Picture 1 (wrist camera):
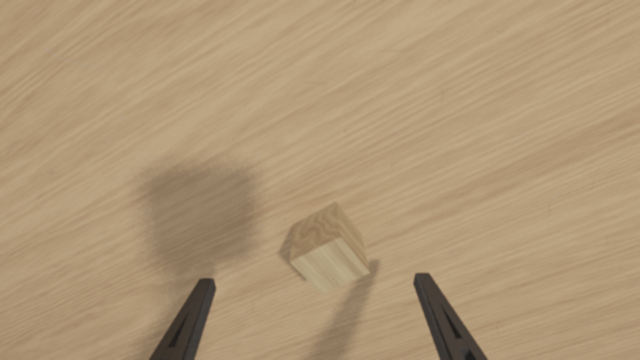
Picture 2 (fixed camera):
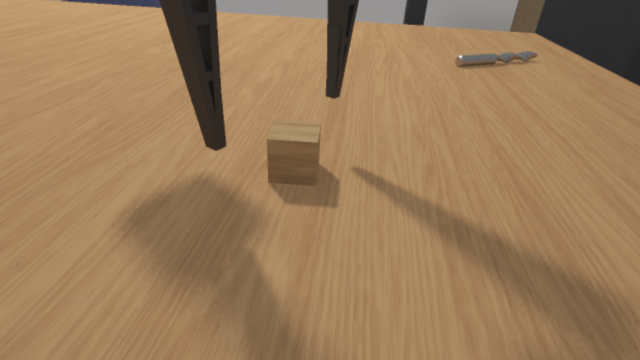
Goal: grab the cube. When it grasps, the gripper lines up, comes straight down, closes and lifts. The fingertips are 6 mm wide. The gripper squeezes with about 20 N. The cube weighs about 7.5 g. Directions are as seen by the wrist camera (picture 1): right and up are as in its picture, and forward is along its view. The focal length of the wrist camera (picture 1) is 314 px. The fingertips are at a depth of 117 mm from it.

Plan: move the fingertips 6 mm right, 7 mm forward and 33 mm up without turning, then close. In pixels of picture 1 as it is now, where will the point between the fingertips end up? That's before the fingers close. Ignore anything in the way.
(331, 191)

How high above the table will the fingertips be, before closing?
9 mm

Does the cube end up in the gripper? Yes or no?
No

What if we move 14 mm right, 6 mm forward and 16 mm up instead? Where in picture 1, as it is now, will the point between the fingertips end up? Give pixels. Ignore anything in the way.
(349, 235)

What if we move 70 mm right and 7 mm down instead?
(504, 298)

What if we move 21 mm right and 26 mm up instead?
(372, 211)
